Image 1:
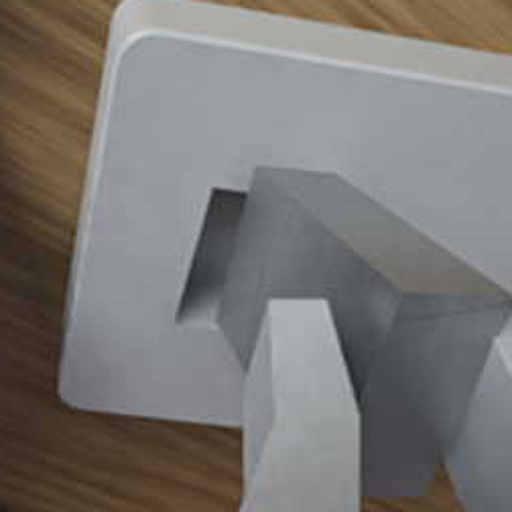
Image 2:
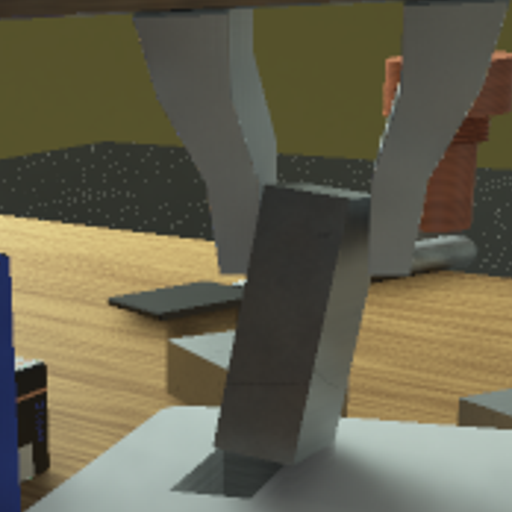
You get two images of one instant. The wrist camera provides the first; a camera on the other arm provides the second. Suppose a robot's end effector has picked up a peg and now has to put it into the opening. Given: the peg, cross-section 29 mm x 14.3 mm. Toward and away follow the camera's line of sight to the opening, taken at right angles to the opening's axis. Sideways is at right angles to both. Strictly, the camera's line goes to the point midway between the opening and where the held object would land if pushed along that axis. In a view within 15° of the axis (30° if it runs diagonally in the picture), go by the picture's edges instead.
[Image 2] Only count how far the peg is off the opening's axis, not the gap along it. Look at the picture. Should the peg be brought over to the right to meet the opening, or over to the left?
left
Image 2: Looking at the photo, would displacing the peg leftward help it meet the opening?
Yes
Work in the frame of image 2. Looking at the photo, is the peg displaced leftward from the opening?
No
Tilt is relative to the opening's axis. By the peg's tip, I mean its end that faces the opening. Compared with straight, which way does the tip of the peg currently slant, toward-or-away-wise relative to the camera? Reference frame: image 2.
Toward the camera
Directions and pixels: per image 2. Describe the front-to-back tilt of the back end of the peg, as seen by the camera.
Leaning away from the camera
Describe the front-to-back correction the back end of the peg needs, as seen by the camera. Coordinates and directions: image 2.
Leaning toward the camera
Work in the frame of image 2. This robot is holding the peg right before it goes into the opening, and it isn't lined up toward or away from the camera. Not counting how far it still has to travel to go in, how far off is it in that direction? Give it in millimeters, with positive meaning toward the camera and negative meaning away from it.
-4.2 mm
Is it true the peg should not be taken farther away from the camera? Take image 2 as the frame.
Yes
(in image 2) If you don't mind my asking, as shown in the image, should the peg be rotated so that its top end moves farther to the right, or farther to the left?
Its top end should move 10.0° farther to the left.
